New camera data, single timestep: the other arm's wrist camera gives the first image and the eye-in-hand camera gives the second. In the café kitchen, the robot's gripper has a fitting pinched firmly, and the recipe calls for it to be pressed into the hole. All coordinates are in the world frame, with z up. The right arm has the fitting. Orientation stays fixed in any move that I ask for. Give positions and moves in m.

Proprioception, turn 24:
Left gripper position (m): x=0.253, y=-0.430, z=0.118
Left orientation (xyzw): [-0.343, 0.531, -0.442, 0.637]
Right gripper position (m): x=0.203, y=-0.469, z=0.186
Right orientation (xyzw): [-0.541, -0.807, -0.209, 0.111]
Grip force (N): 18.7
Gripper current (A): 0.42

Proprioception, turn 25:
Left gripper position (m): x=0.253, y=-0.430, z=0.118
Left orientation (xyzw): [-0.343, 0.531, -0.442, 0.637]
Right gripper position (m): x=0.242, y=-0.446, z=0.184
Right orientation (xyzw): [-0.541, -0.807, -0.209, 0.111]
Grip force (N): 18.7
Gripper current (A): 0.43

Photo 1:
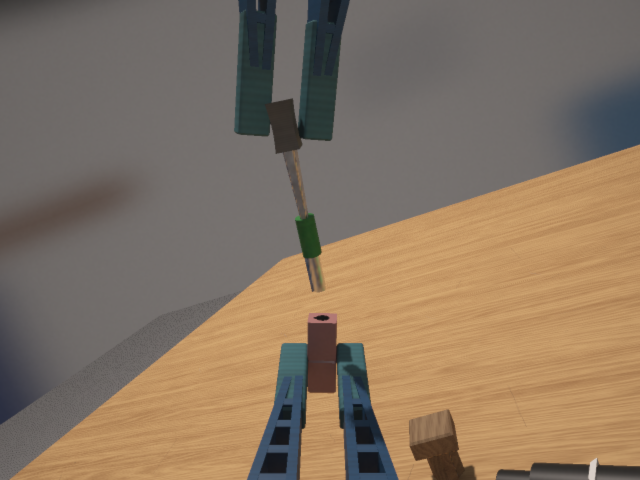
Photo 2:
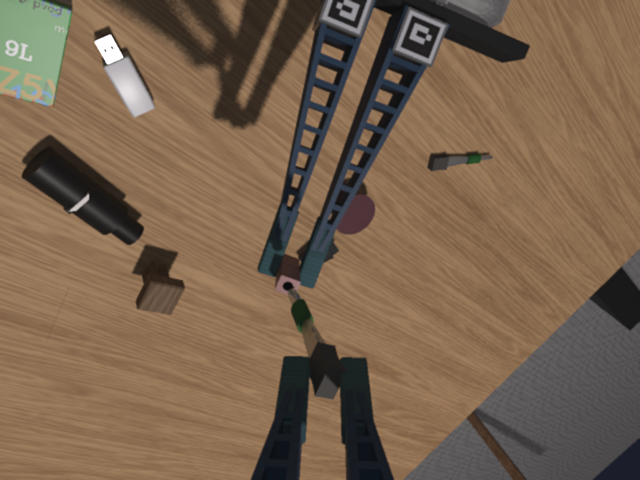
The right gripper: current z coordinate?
0.184 m

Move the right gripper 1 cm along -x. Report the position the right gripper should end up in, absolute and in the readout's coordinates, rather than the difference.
x=0.232, y=-0.446, z=0.184
